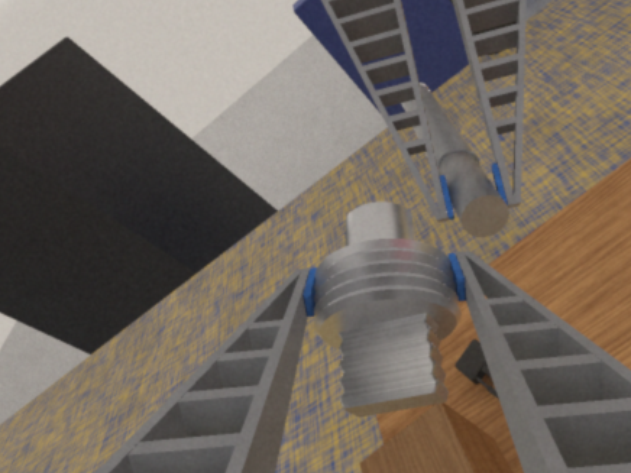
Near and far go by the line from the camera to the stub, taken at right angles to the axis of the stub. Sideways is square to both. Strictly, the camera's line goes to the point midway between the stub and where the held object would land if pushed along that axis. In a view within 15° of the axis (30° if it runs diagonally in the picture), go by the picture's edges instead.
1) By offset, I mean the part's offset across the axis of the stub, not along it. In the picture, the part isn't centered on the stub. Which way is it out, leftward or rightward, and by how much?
Leftward, 29.7 mm

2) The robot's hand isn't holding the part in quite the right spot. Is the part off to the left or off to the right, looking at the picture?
It's off to the left.

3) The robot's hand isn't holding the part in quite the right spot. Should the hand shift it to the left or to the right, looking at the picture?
It should shift it to the right.

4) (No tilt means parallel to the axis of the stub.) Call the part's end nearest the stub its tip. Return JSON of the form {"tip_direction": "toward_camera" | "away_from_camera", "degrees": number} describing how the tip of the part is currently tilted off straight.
{"tip_direction": "toward_camera", "degrees": 22}

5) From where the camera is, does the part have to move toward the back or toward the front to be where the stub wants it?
back

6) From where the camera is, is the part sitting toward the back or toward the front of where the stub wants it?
front

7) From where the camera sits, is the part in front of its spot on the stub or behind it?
in front

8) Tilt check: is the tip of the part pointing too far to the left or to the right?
right

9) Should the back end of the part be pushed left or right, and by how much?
Right, 9°

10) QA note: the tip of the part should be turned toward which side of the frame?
Left
